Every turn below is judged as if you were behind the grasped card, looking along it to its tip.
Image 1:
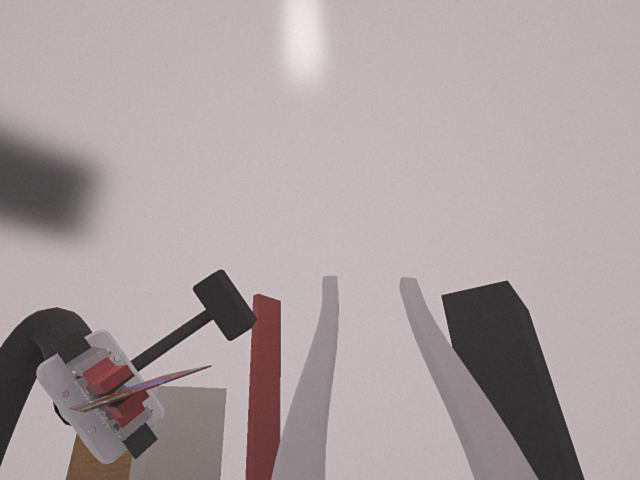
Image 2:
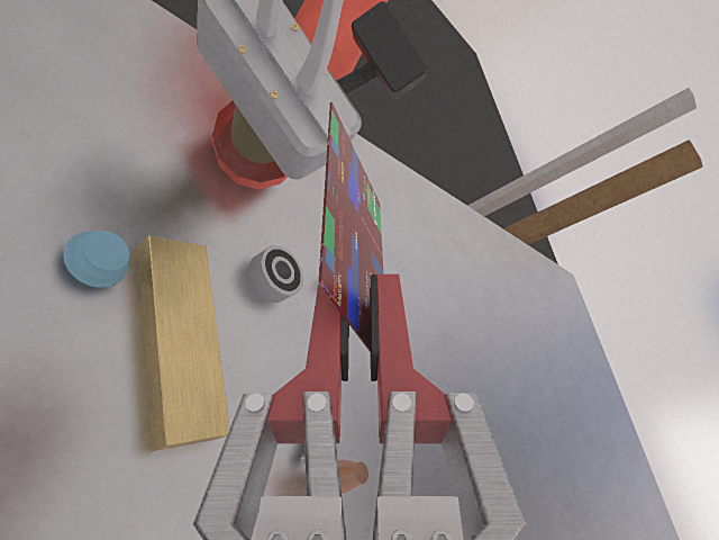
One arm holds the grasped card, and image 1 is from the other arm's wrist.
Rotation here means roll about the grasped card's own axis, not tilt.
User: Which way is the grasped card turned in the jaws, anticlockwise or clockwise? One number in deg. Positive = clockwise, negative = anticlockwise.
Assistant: -21
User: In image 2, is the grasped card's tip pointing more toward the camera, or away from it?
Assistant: Away
